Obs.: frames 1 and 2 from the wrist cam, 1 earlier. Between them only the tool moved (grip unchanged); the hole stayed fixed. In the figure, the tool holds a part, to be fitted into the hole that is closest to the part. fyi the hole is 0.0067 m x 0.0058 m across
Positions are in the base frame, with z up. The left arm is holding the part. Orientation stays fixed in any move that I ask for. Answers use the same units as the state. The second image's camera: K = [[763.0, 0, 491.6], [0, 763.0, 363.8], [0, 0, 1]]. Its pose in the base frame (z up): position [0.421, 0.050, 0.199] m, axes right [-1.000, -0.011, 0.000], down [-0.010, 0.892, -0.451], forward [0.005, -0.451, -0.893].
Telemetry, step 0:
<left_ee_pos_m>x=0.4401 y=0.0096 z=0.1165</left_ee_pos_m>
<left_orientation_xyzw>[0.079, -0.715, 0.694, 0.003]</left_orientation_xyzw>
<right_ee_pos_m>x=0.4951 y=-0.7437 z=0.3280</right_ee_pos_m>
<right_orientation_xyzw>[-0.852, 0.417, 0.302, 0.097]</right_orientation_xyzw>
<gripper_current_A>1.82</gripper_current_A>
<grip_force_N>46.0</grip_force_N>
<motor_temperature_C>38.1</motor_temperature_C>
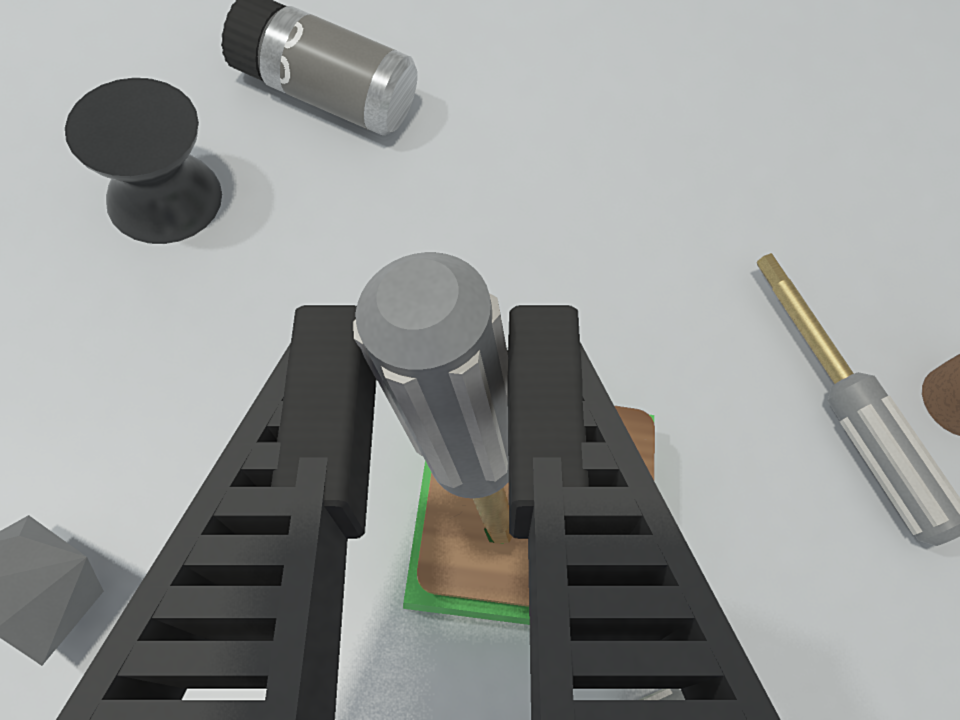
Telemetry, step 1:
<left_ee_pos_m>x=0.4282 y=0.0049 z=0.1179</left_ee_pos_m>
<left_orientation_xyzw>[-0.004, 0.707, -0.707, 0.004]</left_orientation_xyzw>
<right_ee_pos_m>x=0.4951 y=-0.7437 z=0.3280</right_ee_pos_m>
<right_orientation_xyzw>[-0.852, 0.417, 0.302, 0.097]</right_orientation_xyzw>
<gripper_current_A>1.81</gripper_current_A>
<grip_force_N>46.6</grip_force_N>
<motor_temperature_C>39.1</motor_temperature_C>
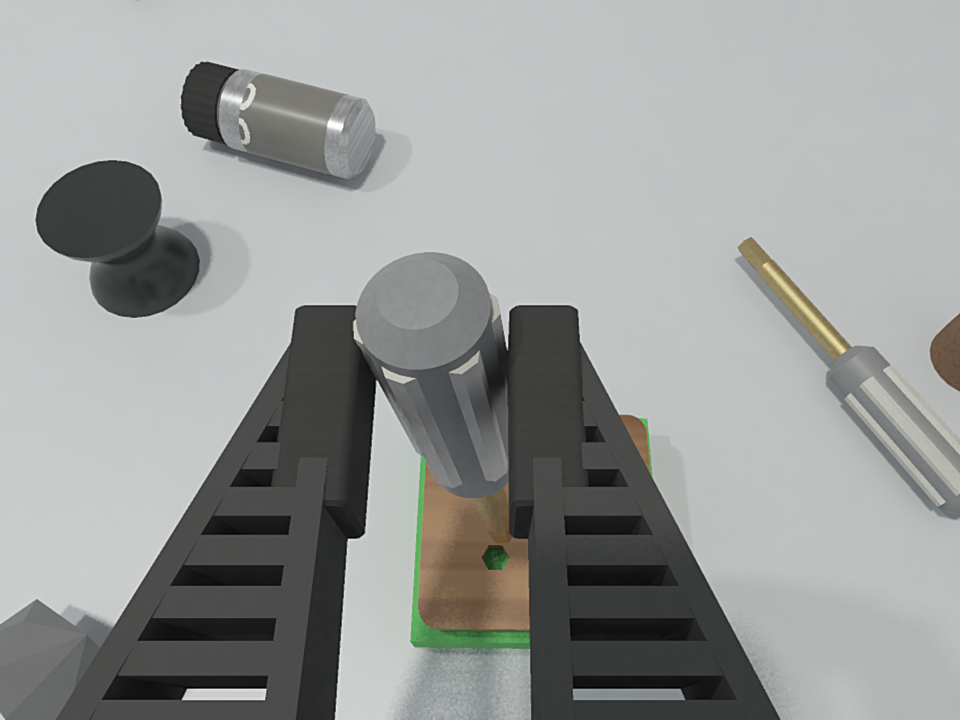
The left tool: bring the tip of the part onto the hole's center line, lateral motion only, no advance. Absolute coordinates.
x=0.4295 y=0.0063 z=0.1179
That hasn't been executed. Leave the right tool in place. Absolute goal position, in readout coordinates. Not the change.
x=0.4951 y=-0.7437 z=0.3280
